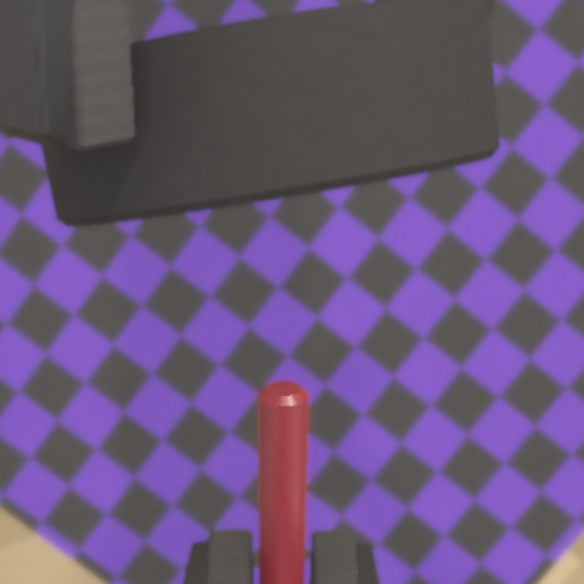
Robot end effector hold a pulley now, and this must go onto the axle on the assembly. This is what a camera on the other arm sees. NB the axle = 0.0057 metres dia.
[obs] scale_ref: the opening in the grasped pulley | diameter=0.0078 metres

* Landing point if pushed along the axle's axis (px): [275, 381]
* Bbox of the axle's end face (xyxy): [265, 380, 301, 395]
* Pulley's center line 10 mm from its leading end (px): [261, 86]

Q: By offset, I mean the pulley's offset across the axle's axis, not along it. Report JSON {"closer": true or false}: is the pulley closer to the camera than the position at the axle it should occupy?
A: {"closer": false}

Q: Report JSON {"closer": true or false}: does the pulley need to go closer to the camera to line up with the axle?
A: {"closer": true}
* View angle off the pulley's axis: 88 deg
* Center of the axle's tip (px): [283, 387]
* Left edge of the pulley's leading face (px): [63, 224]

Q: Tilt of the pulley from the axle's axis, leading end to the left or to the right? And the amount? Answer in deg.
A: Right, 9 deg

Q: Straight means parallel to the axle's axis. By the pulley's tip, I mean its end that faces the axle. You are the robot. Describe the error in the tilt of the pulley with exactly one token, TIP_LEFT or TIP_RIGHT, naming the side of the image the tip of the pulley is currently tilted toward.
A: TIP_RIGHT
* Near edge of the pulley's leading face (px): [265, 201]
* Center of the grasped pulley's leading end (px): [276, 190]
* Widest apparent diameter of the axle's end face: 36 px
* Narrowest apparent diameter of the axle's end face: 15 px

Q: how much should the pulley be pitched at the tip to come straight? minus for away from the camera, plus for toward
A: -12°

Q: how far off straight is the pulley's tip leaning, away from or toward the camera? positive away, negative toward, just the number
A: -12°
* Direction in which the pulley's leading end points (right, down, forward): [0.16, 0.94, 0.29]
